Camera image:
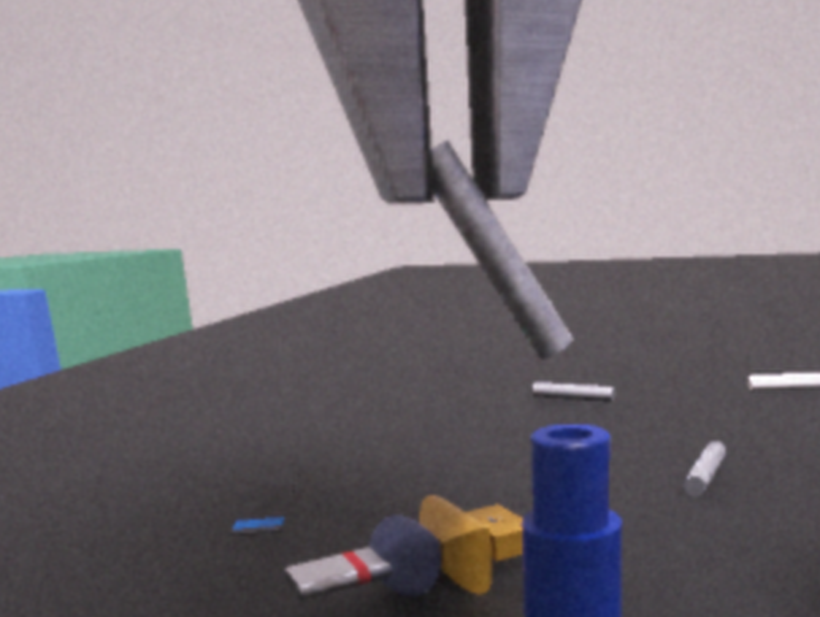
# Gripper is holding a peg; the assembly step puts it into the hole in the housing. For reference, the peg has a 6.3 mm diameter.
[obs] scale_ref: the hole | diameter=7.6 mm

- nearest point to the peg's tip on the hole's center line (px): [569, 351]
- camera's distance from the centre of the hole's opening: 13.5 cm
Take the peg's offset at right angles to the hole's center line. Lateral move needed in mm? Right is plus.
2.1 mm
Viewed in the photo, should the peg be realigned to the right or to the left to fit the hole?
Right
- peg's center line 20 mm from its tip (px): [489, 244]
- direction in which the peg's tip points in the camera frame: [0.55, 0.79, 0.26]
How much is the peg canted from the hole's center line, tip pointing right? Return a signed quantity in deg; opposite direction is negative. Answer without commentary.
30.7
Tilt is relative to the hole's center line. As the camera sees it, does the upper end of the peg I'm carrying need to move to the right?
Yes
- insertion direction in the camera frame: [0.04, 0.96, 0.29]
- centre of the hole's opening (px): [570, 433]
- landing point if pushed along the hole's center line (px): [557, 428]
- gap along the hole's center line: 1.37 cm
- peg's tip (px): [556, 348]
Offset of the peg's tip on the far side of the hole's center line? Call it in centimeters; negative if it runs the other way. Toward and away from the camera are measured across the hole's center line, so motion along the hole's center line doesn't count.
0.33
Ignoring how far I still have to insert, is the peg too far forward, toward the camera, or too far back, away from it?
It's too far back.
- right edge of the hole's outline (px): [593, 433]
